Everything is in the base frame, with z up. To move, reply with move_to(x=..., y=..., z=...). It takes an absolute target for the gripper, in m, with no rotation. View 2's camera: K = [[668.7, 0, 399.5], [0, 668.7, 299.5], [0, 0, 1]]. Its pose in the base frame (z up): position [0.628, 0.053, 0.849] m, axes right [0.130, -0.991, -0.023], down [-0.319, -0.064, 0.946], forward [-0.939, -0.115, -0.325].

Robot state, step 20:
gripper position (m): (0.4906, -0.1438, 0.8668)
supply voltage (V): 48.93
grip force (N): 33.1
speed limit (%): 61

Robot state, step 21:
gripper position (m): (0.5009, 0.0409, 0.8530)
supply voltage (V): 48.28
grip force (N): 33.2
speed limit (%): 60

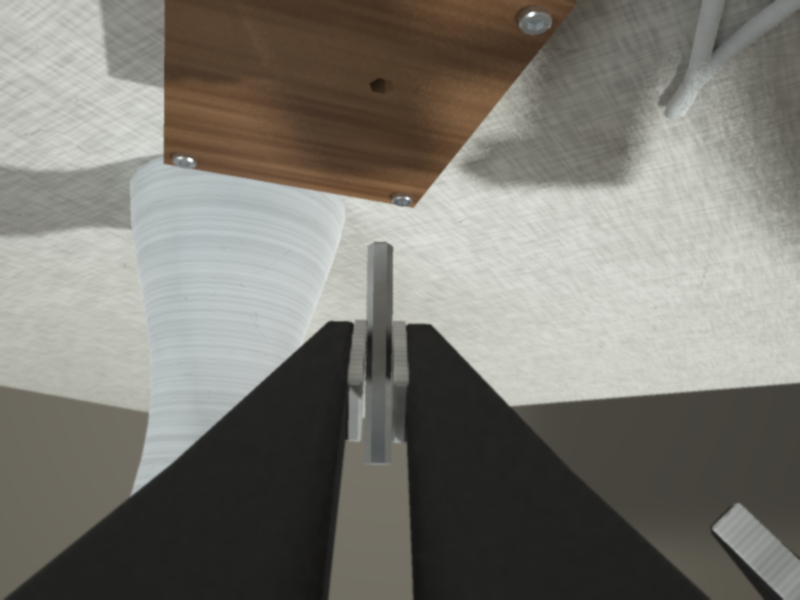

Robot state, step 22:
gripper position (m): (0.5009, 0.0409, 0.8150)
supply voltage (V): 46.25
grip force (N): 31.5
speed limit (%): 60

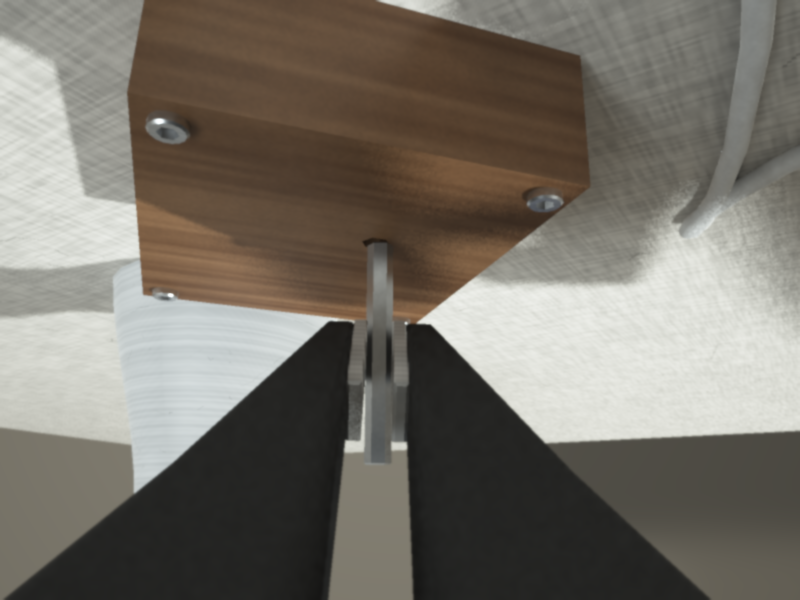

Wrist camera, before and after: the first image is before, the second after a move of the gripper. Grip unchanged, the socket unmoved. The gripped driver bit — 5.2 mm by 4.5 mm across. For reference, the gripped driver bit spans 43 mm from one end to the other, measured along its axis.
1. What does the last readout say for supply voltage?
46.25 V
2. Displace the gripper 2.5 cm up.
move_to(x=0.5009, y=0.0409, z=0.8400)
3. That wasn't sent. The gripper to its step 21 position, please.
move_to(x=0.5009, y=0.0409, z=0.8530)
